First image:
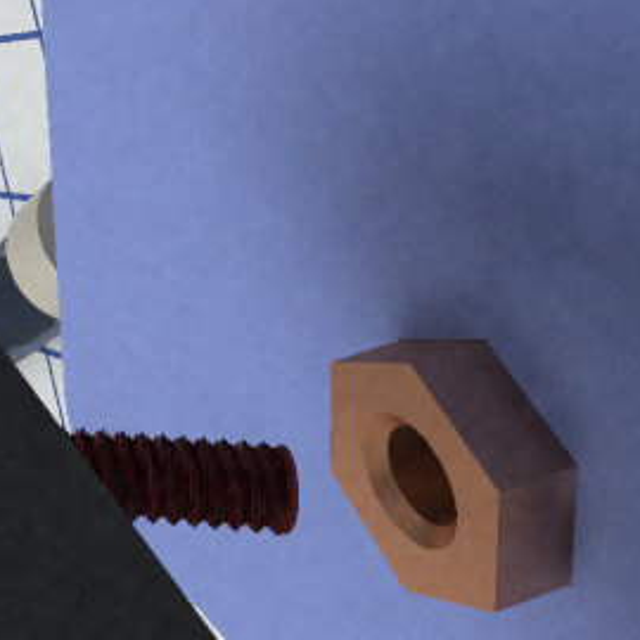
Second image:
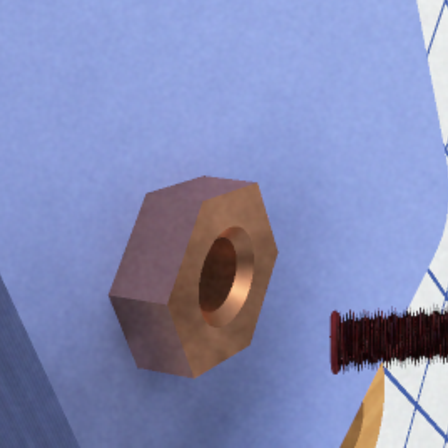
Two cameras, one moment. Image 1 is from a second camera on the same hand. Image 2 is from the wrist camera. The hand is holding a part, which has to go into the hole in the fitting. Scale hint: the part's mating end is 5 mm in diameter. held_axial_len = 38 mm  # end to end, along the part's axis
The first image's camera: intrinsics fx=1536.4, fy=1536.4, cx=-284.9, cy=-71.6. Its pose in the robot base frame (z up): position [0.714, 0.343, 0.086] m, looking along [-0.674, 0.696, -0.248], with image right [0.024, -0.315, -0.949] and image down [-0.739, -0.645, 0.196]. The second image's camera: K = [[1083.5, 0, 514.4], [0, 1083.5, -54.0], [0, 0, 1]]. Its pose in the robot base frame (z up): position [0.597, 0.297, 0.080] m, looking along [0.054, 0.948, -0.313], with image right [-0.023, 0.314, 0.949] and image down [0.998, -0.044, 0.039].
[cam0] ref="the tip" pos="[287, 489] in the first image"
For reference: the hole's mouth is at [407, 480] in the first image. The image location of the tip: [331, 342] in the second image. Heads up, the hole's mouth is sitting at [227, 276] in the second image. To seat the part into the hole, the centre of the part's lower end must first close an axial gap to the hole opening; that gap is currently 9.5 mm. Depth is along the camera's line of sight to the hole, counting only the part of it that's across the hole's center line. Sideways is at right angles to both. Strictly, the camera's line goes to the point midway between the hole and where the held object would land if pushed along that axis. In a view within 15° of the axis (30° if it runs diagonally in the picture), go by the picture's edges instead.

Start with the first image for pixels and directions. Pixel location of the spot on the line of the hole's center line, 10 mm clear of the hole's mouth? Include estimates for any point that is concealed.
[262, 529]
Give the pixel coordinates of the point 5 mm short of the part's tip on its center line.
[196, 481]
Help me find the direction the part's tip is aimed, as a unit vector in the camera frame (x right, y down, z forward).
[0.99, 0.05, -0.10]
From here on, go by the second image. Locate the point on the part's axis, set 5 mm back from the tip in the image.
[395, 337]
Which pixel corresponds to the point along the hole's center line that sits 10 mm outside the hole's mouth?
[337, 293]
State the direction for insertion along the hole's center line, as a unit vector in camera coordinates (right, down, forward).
[-0.95, -0.04, 0.31]
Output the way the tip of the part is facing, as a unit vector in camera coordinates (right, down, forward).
[-0.99, 0.04, -0.11]
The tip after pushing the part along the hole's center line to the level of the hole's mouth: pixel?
[228, 324]
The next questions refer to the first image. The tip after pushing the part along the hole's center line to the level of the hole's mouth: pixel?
[429, 442]
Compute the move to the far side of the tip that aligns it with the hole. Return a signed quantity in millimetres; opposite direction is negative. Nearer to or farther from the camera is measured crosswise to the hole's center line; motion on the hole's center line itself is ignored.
4
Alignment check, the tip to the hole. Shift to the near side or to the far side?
Far side
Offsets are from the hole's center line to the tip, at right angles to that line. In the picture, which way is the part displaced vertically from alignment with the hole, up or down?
Up
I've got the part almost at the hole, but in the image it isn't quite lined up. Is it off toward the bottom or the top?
top
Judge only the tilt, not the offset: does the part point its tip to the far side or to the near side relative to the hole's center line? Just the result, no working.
Near side
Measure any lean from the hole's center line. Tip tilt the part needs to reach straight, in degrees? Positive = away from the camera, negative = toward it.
+12°
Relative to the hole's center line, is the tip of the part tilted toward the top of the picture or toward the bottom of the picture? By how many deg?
22° down
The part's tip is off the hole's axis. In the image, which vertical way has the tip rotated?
Down
